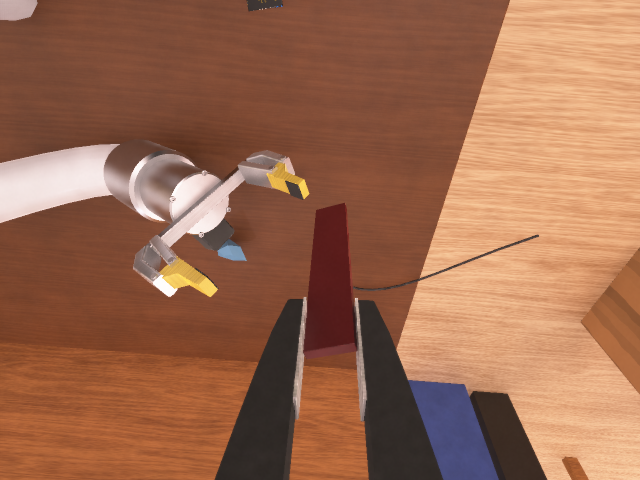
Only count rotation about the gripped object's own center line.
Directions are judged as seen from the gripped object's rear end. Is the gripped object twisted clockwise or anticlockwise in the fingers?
Anticlockwise

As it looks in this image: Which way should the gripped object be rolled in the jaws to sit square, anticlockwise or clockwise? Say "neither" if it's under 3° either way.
Clockwise

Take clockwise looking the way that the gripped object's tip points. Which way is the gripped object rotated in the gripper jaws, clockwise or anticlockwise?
Anticlockwise
